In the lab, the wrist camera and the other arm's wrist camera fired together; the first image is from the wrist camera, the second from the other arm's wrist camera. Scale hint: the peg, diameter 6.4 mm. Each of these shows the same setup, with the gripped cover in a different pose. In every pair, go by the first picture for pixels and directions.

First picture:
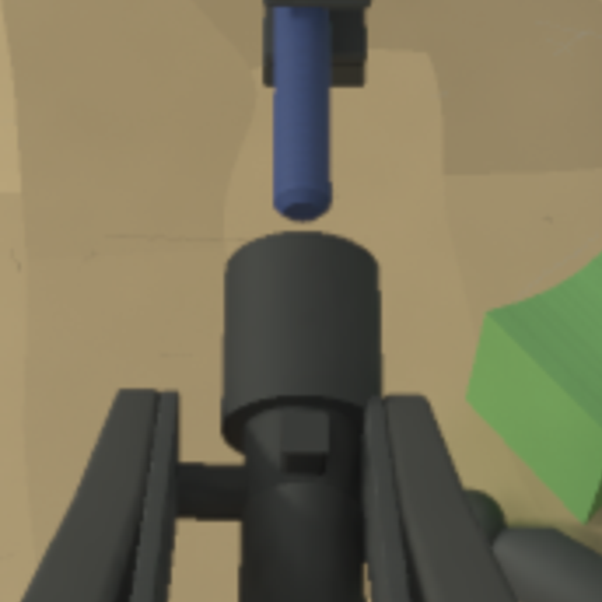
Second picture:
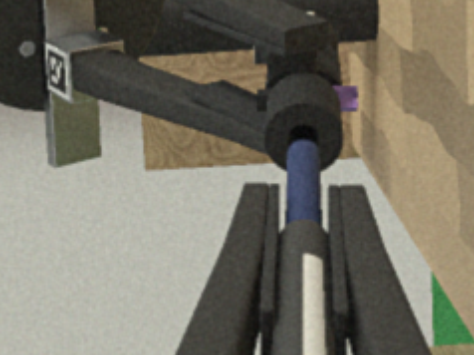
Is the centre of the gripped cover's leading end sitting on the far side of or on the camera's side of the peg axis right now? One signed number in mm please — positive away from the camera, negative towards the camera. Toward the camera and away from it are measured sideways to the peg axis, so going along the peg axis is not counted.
0.0
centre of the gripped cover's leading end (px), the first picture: (302, 270)
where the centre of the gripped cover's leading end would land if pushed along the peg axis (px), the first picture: (302, 212)

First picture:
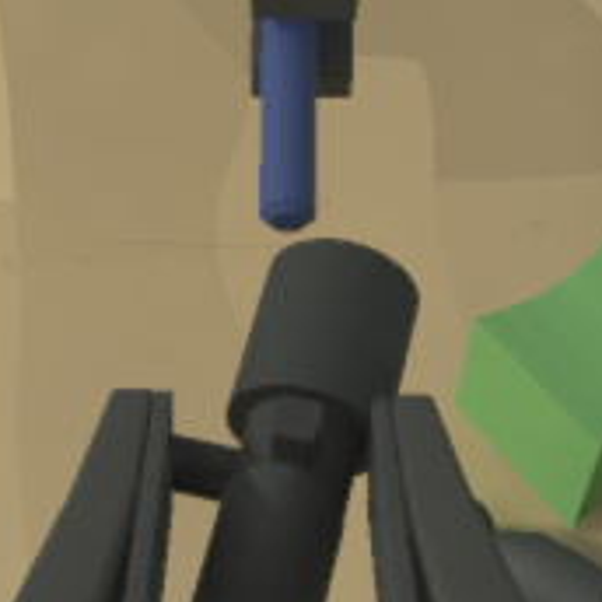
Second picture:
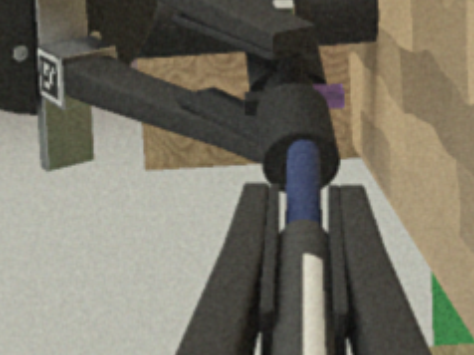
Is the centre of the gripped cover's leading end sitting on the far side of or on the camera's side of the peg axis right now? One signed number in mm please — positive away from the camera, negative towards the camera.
-0.3
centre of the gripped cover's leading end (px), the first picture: (343, 286)
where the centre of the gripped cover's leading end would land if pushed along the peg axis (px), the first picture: (343, 221)

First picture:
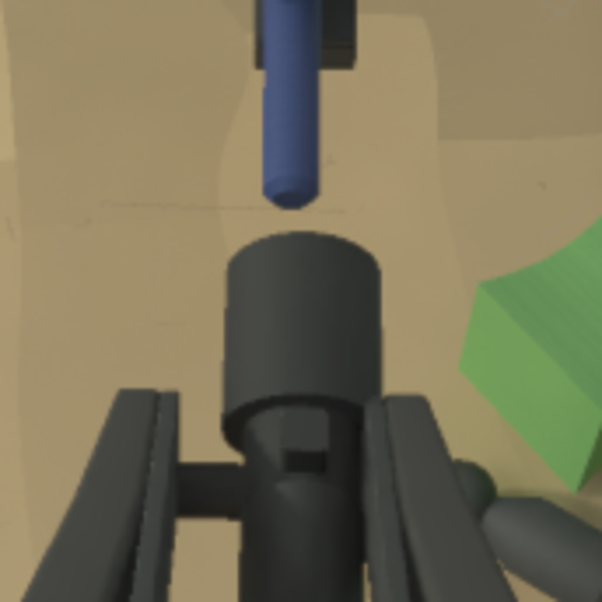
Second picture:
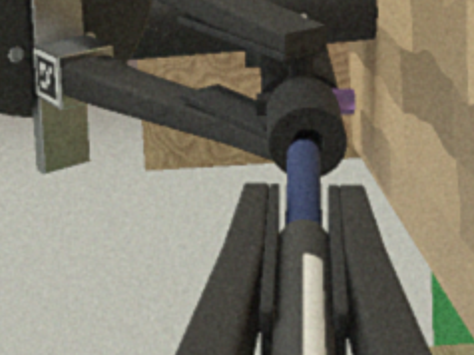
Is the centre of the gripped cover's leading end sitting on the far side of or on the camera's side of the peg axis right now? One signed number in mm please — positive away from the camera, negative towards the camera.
+0.9
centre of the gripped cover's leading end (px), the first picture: (303, 272)
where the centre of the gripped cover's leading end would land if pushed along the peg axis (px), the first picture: (303, 204)

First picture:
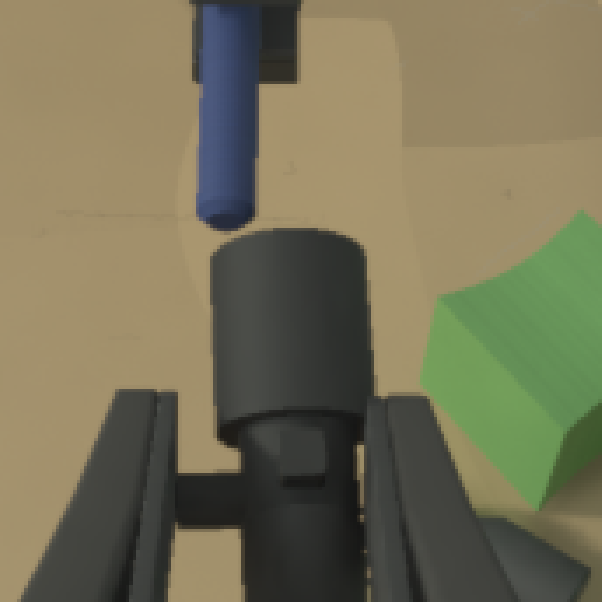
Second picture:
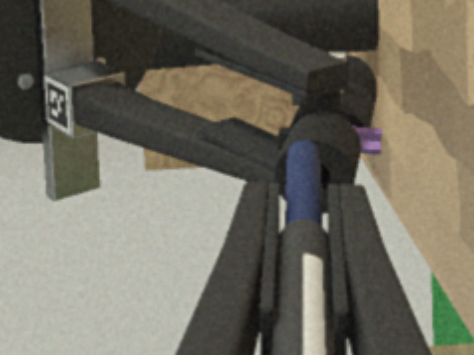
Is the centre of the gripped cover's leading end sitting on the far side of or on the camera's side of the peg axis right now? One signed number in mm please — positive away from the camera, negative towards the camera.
+2.1
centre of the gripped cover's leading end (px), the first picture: (287, 256)
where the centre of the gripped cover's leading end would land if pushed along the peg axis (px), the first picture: (287, 233)
